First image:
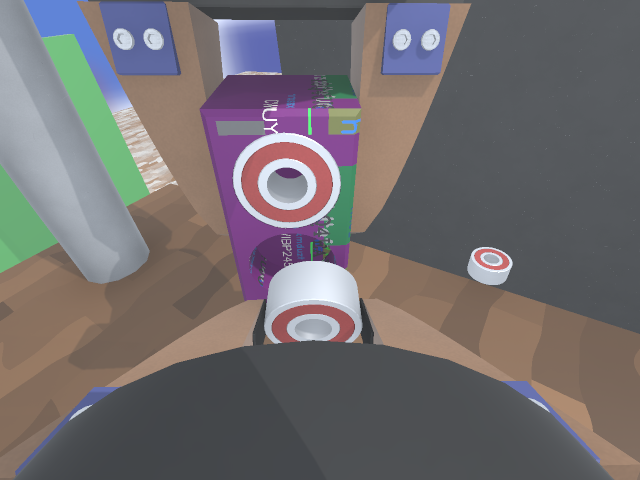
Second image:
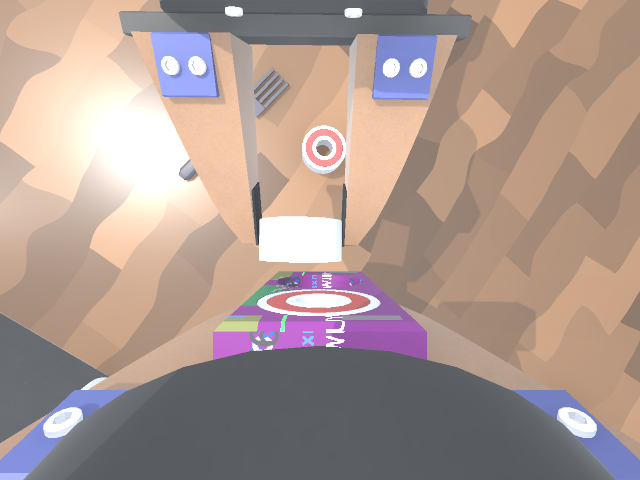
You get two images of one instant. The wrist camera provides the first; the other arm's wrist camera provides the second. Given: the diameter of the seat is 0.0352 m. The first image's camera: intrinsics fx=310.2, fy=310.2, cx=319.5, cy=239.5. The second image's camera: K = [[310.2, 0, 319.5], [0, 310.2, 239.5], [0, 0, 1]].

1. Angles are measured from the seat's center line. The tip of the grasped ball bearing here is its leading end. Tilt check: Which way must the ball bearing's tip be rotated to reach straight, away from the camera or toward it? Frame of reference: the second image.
The tip must be rotated 2° away from the camera.
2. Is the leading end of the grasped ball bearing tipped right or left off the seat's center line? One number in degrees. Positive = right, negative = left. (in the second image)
-1
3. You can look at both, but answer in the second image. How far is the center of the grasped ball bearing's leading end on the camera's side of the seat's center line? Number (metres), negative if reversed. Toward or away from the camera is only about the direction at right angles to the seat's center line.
-0.0061
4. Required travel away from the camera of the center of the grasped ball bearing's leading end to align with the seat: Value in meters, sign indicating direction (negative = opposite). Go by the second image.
-0.0061
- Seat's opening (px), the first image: (293, 267)
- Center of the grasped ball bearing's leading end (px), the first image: (313, 291)
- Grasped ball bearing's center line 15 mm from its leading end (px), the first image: (313, 324)
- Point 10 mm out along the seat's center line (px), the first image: (292, 286)
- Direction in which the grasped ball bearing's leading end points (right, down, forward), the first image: [-0.02, -0.67, 0.74]
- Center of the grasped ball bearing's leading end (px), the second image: (300, 260)
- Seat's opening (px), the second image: (319, 280)
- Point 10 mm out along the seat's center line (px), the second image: (319, 256)
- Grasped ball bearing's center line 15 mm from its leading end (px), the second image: (301, 225)
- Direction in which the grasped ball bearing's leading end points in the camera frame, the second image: [-0.01, 1.00, -0.02]
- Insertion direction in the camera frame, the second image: [0.00, 1.00, 0.02]
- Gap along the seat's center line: 0.0078 m
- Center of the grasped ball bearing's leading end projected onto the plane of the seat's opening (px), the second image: (300, 278)
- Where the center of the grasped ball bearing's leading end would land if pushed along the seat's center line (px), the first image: (312, 277)
